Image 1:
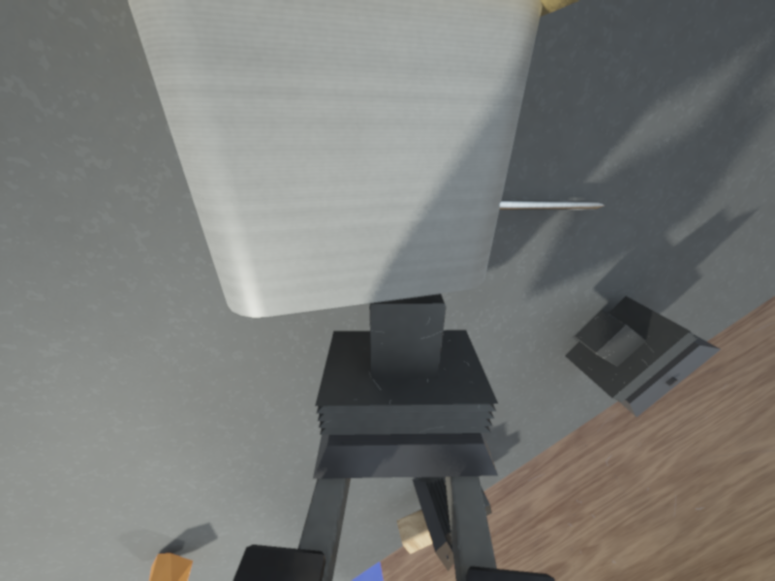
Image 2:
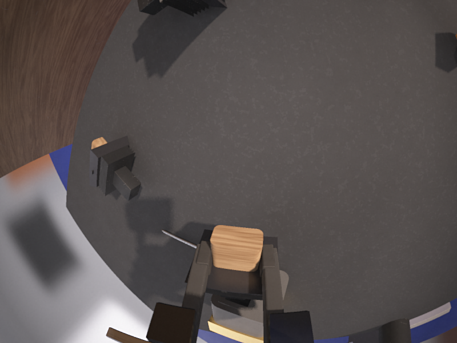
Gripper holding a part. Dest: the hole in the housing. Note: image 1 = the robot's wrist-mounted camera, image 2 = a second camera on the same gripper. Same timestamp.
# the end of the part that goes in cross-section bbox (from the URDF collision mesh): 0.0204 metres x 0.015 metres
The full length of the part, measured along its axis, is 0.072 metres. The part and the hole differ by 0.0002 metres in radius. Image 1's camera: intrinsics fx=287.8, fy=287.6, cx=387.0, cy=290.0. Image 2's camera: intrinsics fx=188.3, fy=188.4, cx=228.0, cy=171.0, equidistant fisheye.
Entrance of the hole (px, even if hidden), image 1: (388, 269)
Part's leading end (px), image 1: (406, 291)
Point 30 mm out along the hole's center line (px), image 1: (386, 352)
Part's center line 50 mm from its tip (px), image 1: (401, 411)
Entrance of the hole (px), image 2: (239, 296)
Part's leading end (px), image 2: (234, 291)
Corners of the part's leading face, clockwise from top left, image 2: (224, 282), (246, 285), (244, 300), (221, 296)
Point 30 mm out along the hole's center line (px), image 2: (242, 279)
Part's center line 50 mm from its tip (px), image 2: (236, 259)
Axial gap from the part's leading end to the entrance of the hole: 7.1 mm
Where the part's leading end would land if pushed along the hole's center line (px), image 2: (233, 294)
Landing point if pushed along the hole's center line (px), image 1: (407, 268)

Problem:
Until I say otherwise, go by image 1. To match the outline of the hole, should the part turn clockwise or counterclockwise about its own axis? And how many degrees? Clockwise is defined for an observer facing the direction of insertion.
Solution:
Clockwise, 14°

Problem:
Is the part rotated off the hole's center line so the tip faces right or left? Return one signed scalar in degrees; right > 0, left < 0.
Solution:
-1

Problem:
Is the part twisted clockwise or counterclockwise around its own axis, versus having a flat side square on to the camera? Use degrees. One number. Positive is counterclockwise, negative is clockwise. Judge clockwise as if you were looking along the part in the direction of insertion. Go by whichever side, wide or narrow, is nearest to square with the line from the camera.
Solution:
-5

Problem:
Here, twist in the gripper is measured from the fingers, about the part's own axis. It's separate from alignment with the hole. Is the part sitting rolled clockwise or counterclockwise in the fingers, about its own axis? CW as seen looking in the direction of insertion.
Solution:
Clockwise

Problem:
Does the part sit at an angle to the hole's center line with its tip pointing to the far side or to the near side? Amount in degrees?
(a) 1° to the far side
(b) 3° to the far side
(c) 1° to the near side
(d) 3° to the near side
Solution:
b

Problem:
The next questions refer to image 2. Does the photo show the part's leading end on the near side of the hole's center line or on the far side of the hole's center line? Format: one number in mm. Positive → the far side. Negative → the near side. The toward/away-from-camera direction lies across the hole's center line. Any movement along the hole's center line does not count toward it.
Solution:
0.9

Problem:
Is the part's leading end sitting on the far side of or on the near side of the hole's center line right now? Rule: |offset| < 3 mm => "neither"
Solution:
neither
